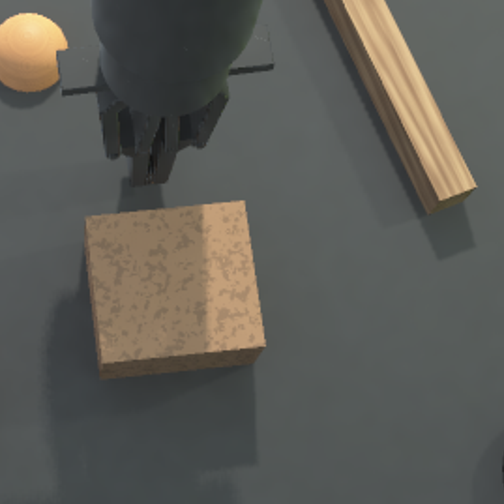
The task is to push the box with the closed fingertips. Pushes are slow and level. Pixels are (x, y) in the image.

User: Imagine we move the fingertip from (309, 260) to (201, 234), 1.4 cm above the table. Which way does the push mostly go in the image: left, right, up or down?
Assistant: left

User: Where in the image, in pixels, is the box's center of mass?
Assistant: (171, 291)

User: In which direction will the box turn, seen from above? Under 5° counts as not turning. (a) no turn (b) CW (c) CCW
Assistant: c
